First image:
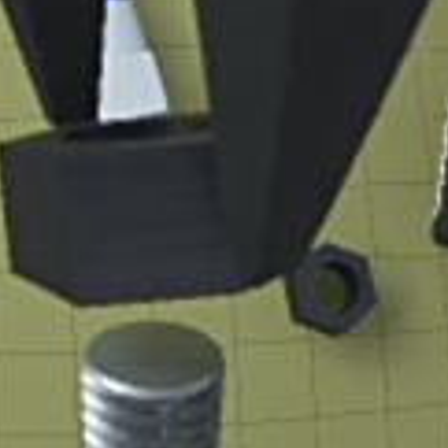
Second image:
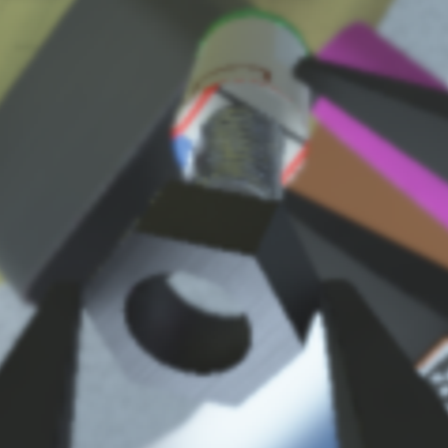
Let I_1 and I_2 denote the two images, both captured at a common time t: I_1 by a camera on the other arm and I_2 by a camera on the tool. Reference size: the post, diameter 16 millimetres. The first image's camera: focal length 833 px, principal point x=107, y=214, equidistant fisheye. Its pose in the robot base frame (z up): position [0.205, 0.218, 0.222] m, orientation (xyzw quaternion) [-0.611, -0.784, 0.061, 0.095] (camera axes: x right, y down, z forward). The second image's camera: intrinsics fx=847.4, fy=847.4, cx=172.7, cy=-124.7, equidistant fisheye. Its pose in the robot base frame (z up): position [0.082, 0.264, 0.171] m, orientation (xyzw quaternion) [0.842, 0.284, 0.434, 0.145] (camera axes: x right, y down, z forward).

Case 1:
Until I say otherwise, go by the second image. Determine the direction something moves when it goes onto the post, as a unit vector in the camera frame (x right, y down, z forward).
[0.15, -0.18, 0.97]

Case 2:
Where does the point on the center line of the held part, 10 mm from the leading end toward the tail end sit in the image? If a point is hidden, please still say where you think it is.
x=195, y=309

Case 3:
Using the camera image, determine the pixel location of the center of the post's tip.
x=226, y=224

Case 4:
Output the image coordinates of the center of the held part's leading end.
x=218, y=266

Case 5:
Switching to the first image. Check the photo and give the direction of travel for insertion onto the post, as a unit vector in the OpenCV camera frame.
[0.00, 0.93, 0.37]

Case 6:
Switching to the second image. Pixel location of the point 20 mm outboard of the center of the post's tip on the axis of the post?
x=210, y=308

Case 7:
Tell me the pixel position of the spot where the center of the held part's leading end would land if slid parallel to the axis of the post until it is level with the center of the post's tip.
x=226, y=224

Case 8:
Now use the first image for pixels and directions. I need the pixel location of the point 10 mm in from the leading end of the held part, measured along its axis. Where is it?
x=147, y=165

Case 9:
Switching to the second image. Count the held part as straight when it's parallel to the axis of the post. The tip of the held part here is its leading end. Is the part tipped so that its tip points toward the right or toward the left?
Its tip points toward the right.

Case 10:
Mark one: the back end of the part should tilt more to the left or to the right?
right

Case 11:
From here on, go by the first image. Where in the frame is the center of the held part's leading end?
x=155, y=263

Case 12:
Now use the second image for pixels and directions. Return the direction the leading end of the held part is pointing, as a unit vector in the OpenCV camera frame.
[0.33, -0.16, 0.93]

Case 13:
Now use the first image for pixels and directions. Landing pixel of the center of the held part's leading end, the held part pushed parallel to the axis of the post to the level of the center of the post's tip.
x=153, y=353

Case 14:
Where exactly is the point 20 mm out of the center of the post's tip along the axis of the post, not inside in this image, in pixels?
x=158, y=174

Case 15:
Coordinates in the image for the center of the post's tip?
x=153, y=352

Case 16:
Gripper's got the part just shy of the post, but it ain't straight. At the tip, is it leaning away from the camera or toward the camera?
Toward

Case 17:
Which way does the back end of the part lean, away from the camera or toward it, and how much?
Away from the camera, 9 degrees.
